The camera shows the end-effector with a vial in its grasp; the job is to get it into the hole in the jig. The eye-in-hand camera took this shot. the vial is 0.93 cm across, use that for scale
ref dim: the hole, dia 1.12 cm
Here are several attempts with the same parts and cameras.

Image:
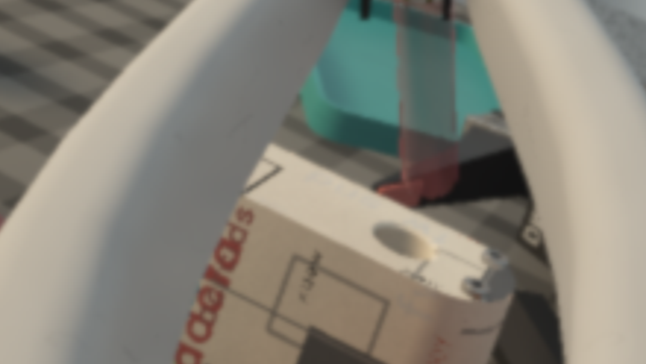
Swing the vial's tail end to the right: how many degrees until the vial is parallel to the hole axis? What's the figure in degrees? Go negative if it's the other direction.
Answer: +17

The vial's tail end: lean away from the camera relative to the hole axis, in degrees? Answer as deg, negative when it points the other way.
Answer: -26
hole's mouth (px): (405, 240)

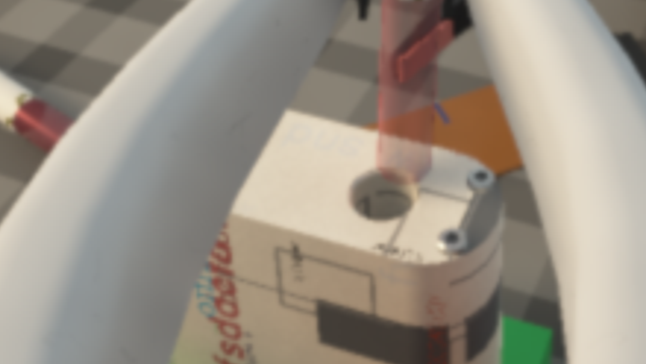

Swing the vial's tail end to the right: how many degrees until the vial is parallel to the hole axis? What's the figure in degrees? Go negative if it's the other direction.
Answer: -3

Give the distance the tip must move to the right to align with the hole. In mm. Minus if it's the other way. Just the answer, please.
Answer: -4

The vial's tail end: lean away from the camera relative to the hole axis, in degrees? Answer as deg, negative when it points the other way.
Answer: -2
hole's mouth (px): (383, 193)

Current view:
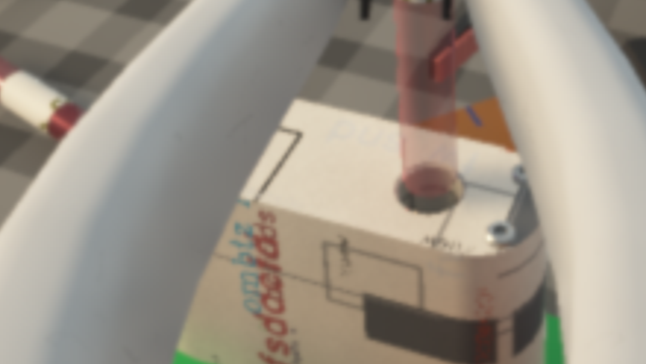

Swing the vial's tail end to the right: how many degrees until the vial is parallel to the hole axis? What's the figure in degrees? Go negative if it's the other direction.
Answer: 0

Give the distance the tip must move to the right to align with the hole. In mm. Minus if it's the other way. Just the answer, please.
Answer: 0

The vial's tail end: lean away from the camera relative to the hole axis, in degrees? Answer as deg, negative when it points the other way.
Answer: 0
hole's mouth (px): (430, 187)

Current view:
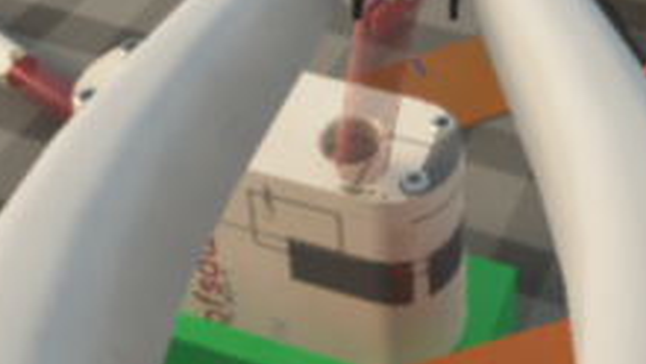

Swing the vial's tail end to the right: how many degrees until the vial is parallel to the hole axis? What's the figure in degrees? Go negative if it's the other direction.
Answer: -11

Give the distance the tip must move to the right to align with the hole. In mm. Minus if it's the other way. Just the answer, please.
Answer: -1
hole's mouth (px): (350, 138)

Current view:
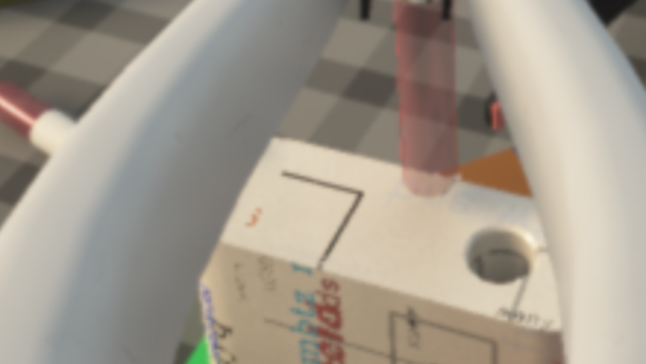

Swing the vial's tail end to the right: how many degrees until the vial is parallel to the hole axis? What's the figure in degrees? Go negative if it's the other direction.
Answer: 0

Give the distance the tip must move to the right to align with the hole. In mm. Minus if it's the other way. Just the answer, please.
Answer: +12

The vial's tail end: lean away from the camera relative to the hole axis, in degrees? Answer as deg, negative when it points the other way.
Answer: 0
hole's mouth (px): (501, 253)
